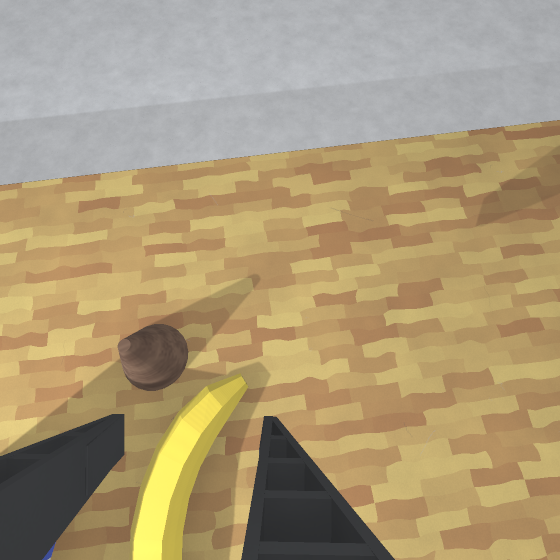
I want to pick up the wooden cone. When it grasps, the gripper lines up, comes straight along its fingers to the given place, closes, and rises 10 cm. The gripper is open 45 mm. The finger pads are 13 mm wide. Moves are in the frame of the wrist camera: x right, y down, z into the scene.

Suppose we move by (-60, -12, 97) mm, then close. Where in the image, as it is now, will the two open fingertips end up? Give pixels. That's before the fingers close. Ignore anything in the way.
(97, 342) and (171, 343)

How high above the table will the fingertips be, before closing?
31 mm

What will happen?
It's held firmly, and lifts cleanly.
